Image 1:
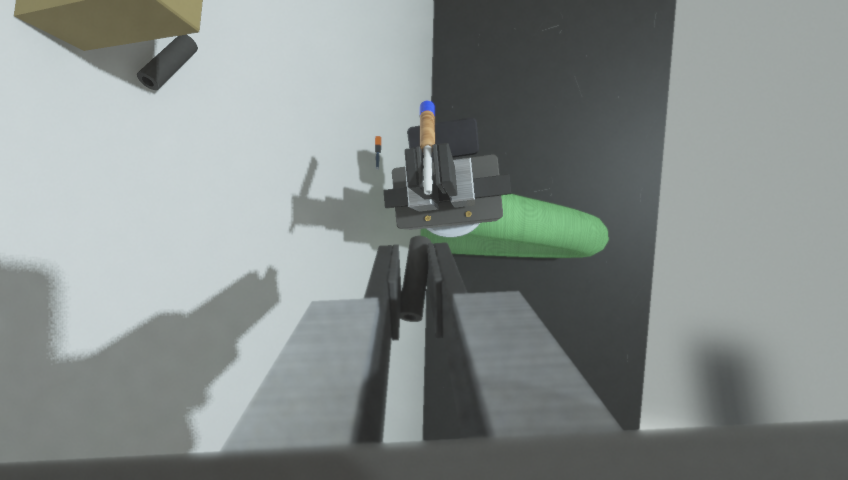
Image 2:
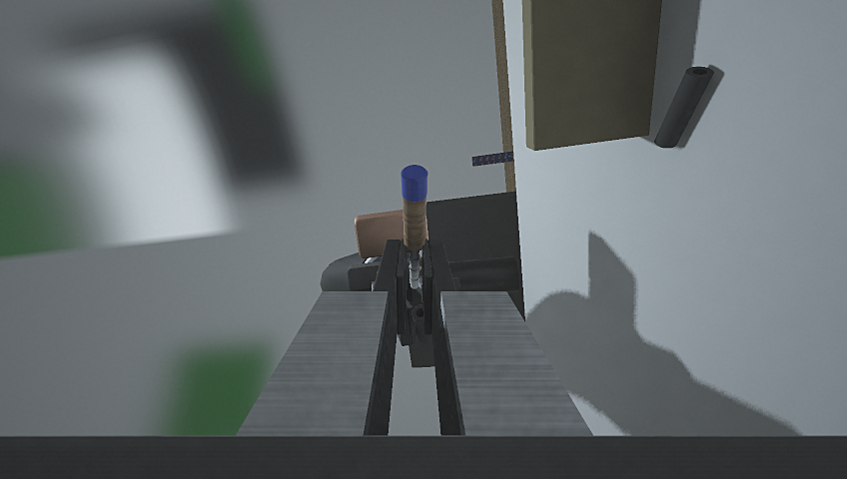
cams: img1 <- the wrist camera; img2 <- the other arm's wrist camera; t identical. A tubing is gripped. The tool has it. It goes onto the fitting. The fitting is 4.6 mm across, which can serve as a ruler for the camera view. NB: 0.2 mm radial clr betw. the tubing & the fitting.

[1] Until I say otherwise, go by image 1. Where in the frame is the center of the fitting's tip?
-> [427, 192]

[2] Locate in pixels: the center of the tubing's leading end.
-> [420, 241]

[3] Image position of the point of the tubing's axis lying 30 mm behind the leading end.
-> [411, 305]

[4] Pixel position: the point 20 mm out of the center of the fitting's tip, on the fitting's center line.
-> [428, 226]

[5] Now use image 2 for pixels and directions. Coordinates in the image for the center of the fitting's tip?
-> [414, 285]

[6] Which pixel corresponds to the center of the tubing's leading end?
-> [420, 312]

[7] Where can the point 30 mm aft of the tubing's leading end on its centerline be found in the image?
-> [424, 333]

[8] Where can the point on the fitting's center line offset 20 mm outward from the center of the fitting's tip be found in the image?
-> [414, 307]

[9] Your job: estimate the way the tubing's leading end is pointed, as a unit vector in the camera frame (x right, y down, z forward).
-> [-0.10, -0.61, -0.79]

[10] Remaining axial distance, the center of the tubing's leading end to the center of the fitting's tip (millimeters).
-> 28.3 mm

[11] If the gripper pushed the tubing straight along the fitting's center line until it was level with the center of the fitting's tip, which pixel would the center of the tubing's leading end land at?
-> [421, 282]

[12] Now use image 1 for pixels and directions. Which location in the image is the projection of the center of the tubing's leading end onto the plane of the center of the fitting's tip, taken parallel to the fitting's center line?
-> [420, 190]

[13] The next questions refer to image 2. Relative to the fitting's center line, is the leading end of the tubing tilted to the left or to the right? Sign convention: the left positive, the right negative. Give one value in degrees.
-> 5.5

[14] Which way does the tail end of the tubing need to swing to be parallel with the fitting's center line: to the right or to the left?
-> Left

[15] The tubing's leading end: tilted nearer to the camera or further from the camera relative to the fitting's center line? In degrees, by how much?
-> Nearer, 5.0°

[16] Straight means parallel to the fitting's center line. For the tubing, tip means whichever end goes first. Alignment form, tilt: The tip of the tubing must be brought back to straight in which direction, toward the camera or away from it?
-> The tip must be brought back 5.0° away from the camera.

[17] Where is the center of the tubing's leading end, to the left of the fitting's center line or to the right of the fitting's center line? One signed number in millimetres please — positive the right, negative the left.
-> 3.1

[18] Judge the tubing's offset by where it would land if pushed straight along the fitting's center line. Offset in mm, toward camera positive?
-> -1.7 mm

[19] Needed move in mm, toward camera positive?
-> 1.7 mm

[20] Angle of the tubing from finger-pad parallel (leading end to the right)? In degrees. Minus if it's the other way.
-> -9.6
